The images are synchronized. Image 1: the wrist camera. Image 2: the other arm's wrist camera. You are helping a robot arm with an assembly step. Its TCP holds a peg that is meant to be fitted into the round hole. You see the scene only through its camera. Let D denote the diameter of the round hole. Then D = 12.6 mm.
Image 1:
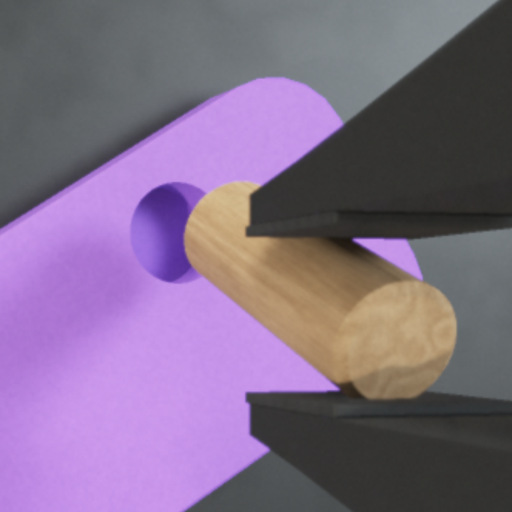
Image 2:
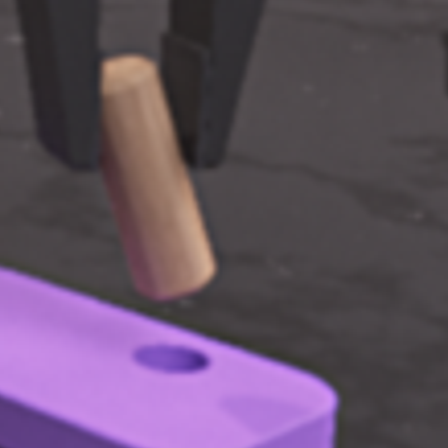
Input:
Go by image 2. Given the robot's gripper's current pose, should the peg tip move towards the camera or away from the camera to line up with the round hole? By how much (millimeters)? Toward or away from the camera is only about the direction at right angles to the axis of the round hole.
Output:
away, 1 mm
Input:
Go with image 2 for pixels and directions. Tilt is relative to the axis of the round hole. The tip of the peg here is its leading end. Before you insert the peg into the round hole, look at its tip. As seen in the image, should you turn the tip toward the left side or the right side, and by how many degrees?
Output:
The left side, 19 degrees
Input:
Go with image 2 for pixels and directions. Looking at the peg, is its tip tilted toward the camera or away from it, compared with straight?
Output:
away
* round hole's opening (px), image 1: [177, 232]
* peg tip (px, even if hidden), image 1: [230, 230]
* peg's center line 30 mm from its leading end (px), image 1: [369, 327]
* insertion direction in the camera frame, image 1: [-0.24, 0.00, 0.97]
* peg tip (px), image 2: [176, 282]
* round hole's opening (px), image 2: [171, 358]
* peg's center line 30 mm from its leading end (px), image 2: [122, 104]
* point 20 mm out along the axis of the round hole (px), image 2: [180, 233]
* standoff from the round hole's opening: 13 mm
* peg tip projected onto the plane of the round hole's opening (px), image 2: [170, 361]
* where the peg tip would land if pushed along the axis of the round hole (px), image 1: [185, 237]
